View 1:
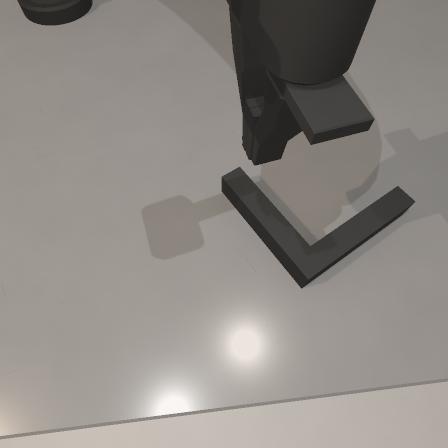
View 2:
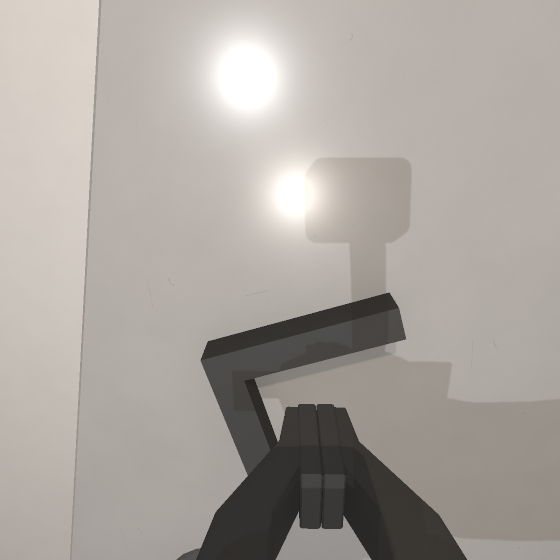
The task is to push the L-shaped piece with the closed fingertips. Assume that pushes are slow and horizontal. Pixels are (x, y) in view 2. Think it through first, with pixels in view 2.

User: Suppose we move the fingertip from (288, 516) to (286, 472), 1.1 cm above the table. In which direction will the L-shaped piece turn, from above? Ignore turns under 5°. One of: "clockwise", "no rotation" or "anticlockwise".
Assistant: Center of mass: (279, 389)
Looking along the push, its line passes 0.2 cm right of the center of mass.
That leaves almost no lever to turn it.
Answer: no rotation
